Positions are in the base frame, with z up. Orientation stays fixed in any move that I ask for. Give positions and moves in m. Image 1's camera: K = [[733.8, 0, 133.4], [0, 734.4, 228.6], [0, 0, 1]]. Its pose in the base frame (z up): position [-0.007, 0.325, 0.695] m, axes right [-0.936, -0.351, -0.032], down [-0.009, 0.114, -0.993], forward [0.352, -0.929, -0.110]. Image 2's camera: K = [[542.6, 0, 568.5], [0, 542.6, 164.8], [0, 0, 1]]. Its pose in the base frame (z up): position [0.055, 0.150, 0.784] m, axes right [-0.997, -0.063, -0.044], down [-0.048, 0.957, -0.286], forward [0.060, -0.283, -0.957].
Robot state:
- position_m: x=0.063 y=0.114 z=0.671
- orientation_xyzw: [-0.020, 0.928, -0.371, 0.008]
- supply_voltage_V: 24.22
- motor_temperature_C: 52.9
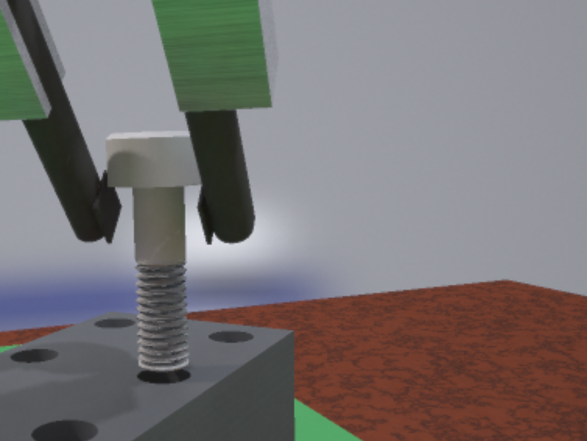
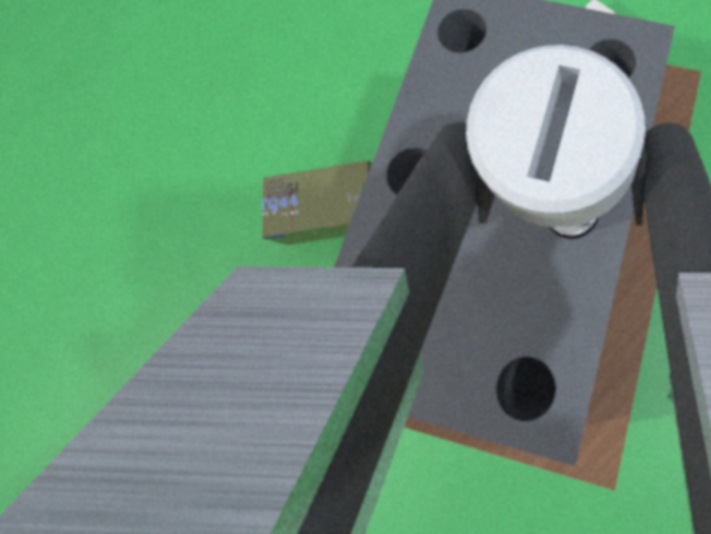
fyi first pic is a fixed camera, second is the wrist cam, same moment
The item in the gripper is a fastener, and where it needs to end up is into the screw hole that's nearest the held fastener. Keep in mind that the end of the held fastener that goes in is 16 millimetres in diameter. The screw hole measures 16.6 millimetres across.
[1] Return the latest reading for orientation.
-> [-0.020, 0.928, -0.371, 0.008]
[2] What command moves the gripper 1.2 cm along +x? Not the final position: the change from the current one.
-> x=0.012 y=0.000 z=0.000
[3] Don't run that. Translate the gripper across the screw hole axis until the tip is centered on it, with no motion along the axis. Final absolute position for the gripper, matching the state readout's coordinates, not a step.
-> x=0.063 y=0.114 z=0.671
